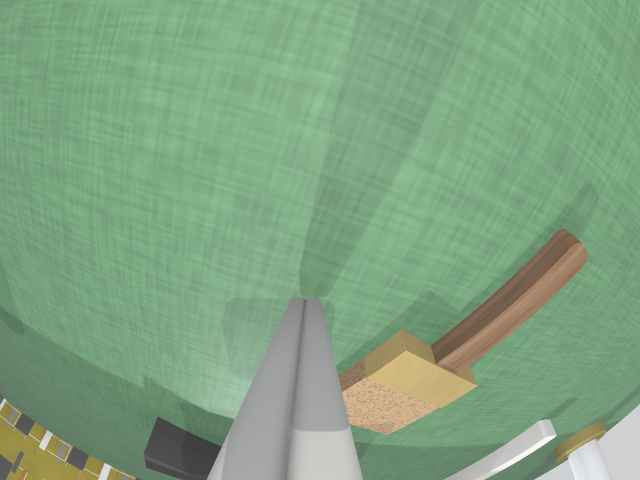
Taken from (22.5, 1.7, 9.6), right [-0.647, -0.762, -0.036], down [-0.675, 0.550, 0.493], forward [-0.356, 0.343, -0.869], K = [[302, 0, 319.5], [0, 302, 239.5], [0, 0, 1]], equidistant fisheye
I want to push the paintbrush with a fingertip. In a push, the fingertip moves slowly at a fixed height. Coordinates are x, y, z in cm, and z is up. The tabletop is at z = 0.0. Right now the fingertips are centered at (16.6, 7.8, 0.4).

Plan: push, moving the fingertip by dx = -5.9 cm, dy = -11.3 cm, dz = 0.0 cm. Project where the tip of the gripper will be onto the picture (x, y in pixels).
(577, 251)

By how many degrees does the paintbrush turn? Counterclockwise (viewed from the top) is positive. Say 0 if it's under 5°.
-12
